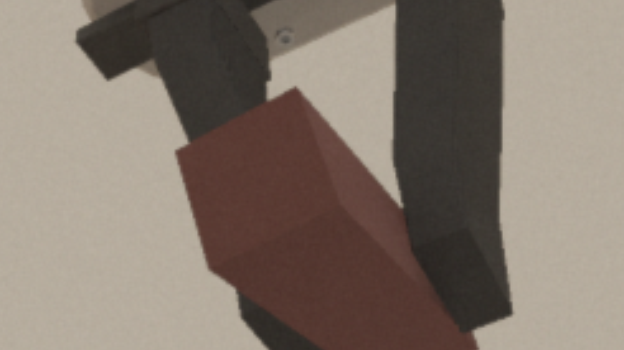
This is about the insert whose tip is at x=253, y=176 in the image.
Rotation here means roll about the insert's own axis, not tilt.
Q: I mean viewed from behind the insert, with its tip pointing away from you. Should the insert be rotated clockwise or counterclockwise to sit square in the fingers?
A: counterclockwise
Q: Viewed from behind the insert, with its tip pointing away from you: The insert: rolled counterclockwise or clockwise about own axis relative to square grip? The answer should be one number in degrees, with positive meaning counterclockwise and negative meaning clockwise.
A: -4
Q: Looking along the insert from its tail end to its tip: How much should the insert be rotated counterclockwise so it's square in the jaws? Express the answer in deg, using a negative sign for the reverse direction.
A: 4
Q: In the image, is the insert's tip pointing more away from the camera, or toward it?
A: toward
